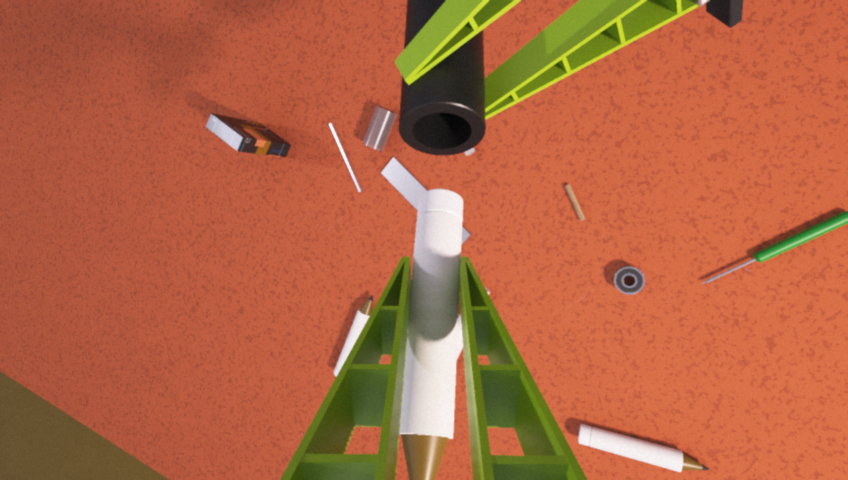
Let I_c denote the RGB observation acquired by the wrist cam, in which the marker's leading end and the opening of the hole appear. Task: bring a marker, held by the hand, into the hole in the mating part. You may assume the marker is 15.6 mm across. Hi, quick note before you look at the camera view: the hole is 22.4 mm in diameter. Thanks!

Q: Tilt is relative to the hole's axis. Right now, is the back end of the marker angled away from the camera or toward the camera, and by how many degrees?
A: Toward the camera, 4 degrees
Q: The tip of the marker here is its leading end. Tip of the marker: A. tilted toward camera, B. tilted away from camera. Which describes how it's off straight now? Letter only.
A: B
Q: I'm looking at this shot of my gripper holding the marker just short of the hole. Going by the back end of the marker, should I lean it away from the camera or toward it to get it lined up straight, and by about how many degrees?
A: Away from the camera, 4°
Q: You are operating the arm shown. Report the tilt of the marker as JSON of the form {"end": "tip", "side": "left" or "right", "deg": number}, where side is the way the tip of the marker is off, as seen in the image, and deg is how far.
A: {"end": "tip", "side": "right", "deg": 2}
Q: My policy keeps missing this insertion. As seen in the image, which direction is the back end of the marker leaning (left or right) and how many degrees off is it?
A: Left, 2 degrees
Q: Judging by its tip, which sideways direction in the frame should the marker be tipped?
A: Left
